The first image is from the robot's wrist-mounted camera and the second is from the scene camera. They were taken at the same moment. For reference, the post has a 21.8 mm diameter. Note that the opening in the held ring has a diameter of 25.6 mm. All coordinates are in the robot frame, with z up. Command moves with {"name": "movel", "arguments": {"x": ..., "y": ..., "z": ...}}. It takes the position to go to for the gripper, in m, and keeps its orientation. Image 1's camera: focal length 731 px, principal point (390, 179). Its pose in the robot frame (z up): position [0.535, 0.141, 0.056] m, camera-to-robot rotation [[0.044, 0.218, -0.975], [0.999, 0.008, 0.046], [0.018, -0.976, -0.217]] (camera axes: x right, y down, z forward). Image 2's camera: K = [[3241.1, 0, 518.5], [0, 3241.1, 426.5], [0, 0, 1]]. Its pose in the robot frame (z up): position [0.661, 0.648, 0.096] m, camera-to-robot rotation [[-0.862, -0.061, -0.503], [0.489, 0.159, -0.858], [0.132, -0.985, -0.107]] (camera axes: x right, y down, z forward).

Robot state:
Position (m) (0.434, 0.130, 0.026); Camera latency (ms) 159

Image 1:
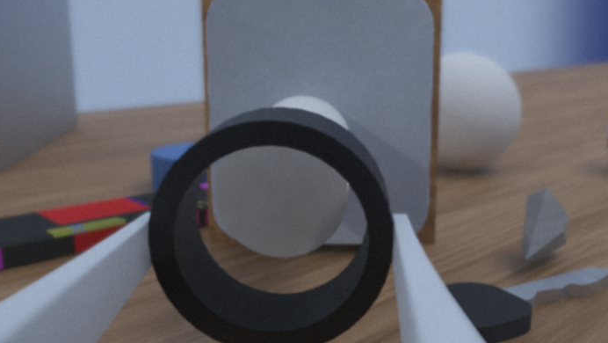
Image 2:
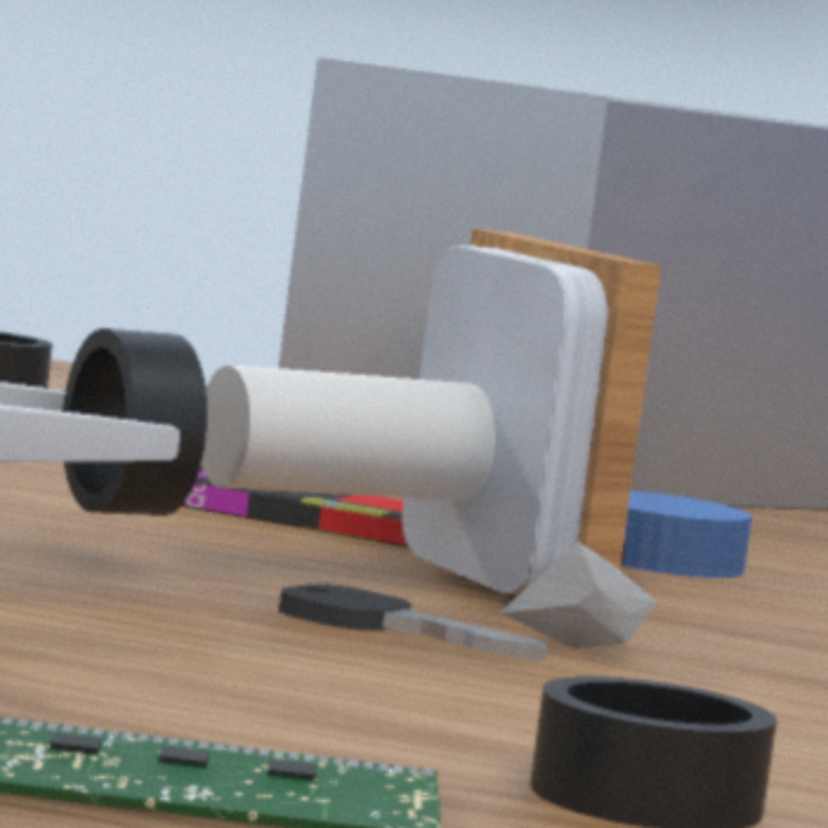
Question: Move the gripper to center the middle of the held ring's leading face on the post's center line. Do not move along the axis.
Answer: {"name": "movel", "arguments": {"x": 0.434, "y": 0.129, "z": 0.026}}
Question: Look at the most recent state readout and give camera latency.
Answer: 159 ms
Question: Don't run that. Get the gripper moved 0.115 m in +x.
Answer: {"name": "movel", "arguments": {"x": 0.549, "y": 0.130, "z": 0.026}}
